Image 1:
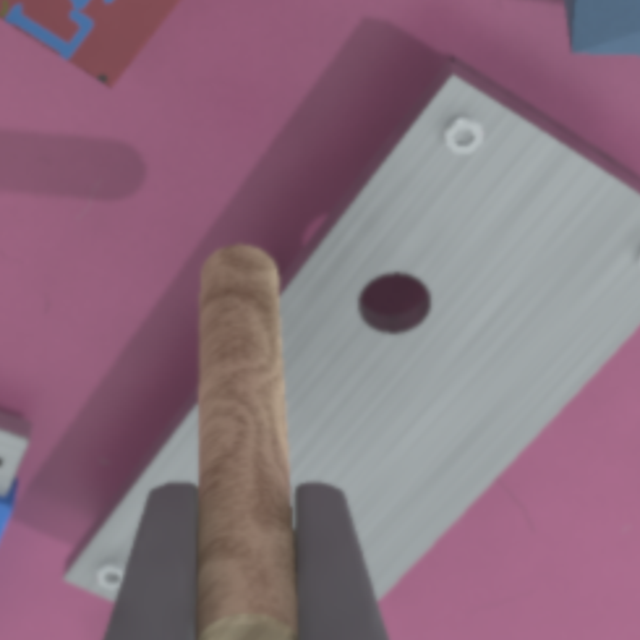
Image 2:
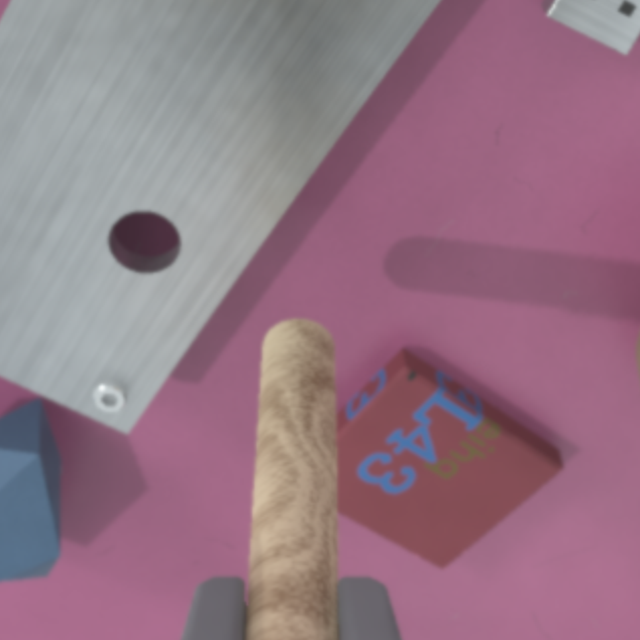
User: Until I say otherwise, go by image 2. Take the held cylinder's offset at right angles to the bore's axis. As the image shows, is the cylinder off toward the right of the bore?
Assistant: Yes
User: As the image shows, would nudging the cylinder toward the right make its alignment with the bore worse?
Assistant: Yes
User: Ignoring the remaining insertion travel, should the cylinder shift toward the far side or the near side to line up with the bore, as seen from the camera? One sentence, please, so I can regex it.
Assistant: It should shift toward the near side.
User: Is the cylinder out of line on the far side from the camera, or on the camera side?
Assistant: On the far side from the camera, 7.7 mm.
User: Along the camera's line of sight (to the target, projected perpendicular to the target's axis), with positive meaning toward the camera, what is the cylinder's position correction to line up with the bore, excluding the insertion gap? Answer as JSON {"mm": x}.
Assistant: {"mm": 7.7}
